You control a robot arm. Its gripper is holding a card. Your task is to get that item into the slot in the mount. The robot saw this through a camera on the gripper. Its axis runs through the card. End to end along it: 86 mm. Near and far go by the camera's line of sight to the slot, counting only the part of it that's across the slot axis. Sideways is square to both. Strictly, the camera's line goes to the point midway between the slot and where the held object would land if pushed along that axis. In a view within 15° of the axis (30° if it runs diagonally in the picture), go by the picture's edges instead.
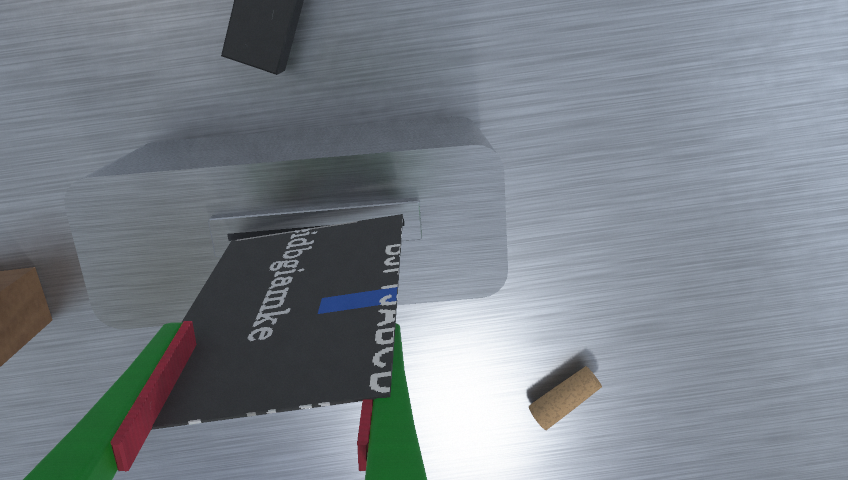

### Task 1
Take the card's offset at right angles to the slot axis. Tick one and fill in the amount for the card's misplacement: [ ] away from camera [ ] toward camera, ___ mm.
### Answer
Toward camera, 1.7 mm
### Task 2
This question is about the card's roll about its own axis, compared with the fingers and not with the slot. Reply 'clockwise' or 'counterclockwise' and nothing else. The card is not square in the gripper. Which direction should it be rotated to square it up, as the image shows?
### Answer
clockwise
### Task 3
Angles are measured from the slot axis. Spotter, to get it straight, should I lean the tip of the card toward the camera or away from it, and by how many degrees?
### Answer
Away from the camera, 6.8°
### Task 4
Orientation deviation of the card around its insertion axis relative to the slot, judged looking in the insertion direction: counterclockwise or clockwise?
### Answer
counterclockwise
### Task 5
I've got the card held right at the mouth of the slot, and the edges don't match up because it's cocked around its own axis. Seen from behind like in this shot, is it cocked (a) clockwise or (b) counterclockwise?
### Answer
b
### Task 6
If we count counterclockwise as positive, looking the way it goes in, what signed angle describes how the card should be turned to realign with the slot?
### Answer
-5.2°
